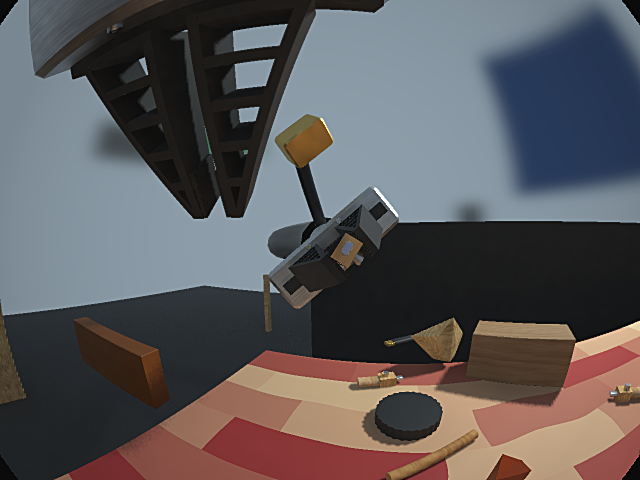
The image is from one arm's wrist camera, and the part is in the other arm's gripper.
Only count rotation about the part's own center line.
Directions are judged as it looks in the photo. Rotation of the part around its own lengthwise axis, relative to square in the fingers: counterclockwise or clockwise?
Counterclockwise
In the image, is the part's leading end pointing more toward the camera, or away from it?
Toward
